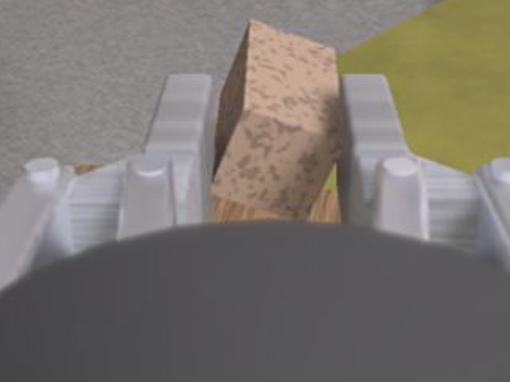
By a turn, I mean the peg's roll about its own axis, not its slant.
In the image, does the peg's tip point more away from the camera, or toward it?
away
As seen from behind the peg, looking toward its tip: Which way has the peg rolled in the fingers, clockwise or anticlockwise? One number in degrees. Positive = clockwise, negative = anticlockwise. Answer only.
21
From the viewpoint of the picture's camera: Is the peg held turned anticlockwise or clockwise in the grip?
clockwise
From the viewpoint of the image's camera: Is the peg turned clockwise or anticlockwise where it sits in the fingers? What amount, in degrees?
clockwise, 21°
